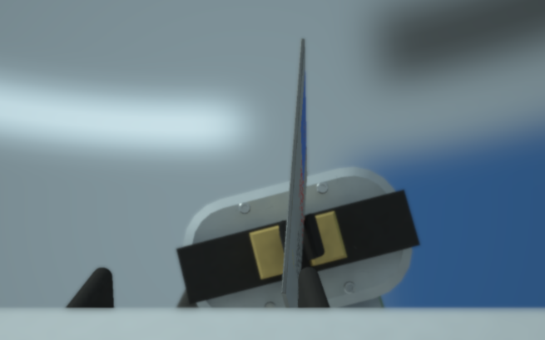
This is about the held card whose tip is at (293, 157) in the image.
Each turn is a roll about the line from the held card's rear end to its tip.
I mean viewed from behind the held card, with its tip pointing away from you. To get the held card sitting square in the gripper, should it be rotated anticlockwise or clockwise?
clockwise
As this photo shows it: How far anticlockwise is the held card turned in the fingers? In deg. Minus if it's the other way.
-19
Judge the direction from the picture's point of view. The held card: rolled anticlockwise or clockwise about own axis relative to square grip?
clockwise
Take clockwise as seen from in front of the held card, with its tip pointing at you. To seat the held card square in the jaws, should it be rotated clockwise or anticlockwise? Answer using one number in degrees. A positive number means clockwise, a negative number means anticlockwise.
-19
